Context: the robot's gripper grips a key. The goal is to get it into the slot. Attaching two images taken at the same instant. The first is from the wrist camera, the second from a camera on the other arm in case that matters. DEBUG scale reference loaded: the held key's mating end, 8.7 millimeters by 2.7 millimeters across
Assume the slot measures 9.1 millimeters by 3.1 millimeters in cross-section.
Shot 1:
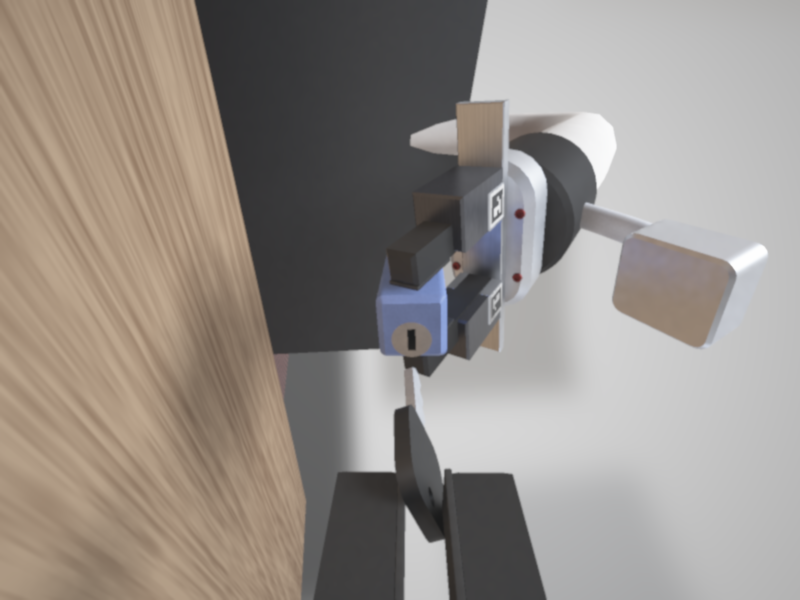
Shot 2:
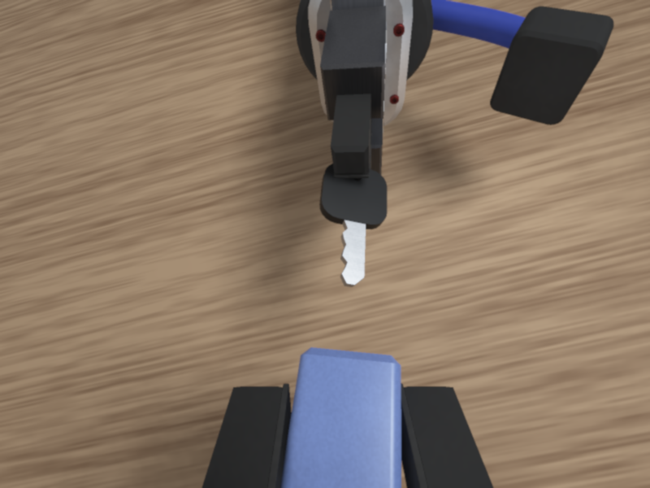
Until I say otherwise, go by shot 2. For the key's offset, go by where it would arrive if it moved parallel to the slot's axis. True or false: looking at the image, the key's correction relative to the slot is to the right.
False

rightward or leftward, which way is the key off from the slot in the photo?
rightward
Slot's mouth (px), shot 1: (411, 339)
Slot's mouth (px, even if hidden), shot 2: (335, 358)

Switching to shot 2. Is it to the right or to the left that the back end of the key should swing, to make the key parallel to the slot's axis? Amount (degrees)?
2 deg right
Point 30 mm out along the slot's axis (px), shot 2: (344, 265)
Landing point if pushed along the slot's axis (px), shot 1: (414, 334)
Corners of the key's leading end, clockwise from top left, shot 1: (407, 371), (415, 368), (418, 374), (410, 377)
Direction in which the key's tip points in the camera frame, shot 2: [-0.08, 0.88, -0.46]
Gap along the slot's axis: 22.5 mm

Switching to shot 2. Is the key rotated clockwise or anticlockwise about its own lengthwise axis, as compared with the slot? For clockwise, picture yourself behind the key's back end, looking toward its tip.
Anticlockwise
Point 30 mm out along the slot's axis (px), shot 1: (409, 394)
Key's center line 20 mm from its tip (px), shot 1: (416, 421)

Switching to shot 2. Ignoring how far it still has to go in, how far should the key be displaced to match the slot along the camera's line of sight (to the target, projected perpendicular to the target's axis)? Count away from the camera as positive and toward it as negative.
+1.1 mm

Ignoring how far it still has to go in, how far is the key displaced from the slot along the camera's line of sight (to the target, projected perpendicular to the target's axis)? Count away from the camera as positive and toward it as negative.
-1.1 mm
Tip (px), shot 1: (412, 373)
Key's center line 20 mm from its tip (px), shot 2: (352, 230)

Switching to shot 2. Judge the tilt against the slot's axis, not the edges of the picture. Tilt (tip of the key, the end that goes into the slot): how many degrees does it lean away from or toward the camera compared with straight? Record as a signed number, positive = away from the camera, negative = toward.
4°

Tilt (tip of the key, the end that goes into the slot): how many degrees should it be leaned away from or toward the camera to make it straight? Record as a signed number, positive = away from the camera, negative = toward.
-4°

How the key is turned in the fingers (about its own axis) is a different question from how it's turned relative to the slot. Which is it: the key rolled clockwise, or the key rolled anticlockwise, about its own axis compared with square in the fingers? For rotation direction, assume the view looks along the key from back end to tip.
Anticlockwise
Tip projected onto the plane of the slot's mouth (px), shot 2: (343, 358)
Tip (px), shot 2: (349, 285)

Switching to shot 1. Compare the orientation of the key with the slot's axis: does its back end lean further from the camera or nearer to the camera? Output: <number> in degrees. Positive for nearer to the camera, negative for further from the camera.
-1

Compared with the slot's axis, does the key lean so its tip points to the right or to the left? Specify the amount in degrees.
4 deg left

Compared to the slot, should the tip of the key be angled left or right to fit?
Right.
